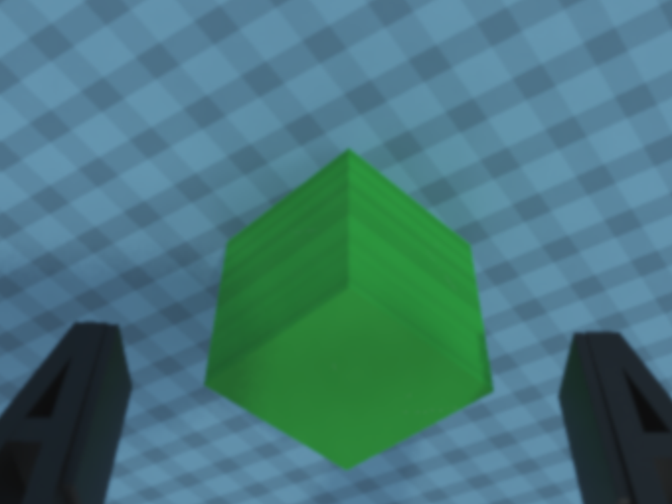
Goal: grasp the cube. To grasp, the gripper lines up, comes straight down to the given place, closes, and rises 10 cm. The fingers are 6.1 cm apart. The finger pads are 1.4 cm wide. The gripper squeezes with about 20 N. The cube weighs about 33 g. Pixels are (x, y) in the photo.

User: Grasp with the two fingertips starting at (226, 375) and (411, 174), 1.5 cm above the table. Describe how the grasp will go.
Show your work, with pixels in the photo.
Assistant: Way in: clear.
The fingers overlap it by 1.8 cm from their tips.
Width at the pads: 3.5 cm
Once gripped, the pads press on it about 5° from head-on.
Weight: about 33 g
Center of mass: (347, 309), 0.9 cm horizontally from the middle of where it's gripped
The pads can hold that.
Answer: It's held firmly, and lifts cleanly.
